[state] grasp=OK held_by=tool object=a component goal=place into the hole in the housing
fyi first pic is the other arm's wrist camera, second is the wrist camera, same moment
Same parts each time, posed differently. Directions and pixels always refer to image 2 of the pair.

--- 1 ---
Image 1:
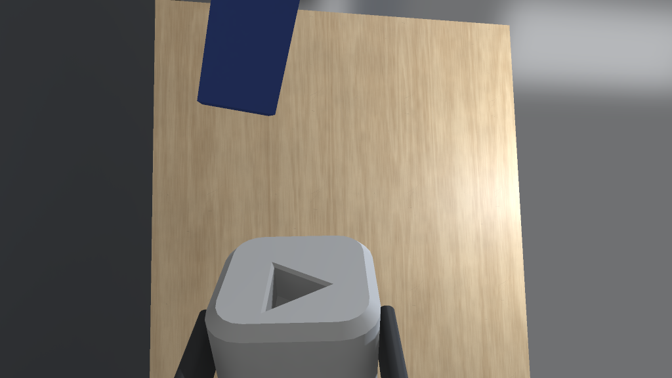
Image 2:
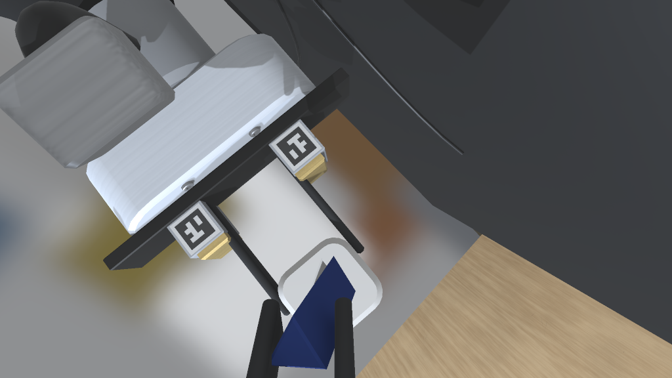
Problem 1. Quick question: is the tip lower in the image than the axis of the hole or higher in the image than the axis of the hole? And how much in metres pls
Higher, 0.0045 m
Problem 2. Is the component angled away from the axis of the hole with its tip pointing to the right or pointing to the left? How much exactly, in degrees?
Right, 9.5 deg
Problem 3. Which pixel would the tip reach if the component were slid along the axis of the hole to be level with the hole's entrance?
(337, 269)
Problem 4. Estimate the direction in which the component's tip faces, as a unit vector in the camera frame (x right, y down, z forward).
[0.19, -0.12, 0.98]

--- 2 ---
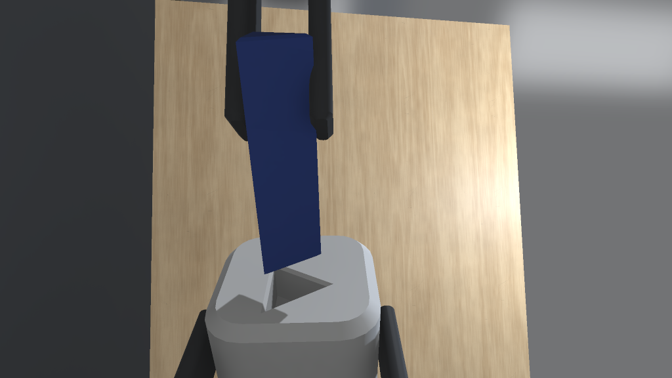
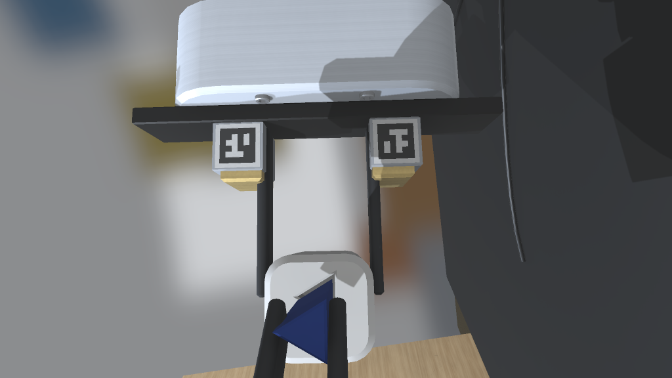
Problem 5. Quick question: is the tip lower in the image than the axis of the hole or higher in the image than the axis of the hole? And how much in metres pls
0.0000 m
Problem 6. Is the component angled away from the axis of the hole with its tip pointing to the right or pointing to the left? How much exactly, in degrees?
0.0 deg
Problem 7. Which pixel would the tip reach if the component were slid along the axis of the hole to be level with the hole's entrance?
(322, 296)
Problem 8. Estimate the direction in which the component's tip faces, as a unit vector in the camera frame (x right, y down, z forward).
[0.02, 0.13, 0.99]

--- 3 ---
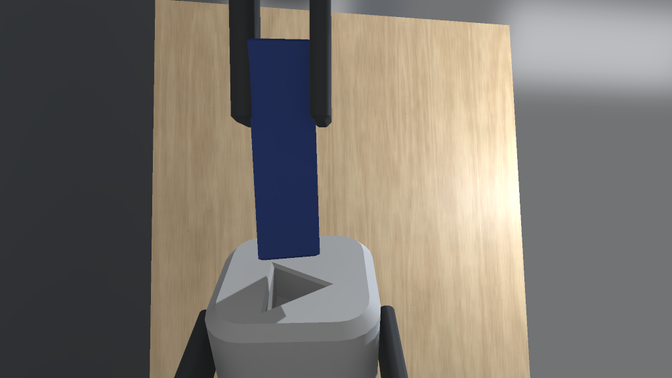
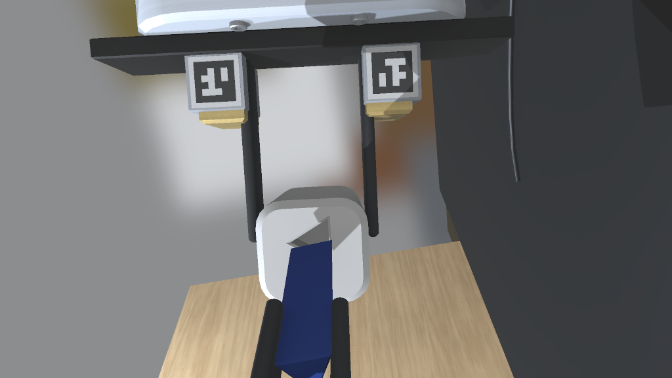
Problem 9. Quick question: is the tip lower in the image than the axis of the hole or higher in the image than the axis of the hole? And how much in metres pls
Lower, 0.0019 m
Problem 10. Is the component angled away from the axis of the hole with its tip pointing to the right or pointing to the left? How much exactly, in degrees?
Left, 1.2 deg
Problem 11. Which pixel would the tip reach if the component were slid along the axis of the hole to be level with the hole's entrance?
(315, 247)
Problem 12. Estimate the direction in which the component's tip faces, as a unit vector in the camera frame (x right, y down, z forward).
[-0.01, -0.41, 0.91]

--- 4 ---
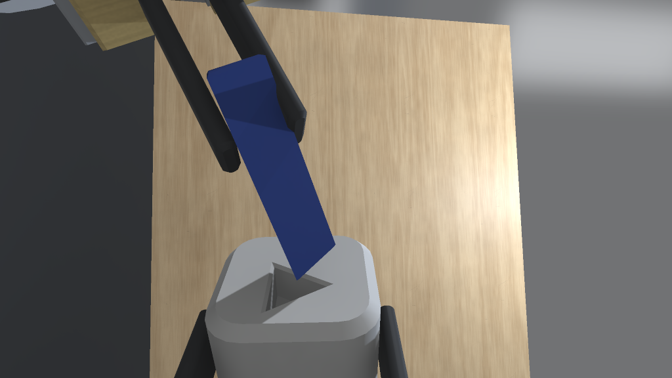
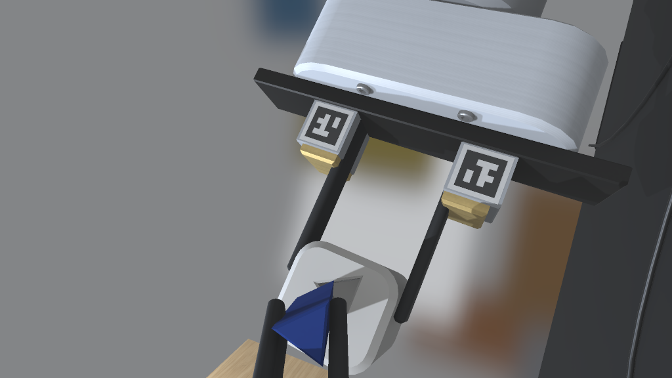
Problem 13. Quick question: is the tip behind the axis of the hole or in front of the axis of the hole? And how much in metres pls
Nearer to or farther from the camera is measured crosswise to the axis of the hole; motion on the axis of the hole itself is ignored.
Behind, 0.0048 m
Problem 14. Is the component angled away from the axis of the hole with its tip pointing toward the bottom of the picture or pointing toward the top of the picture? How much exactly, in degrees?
Up, 7.9 deg
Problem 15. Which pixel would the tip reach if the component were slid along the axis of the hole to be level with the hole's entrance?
(324, 299)
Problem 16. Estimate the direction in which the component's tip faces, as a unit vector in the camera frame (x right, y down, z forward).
[0.02, 0.13, 0.99]
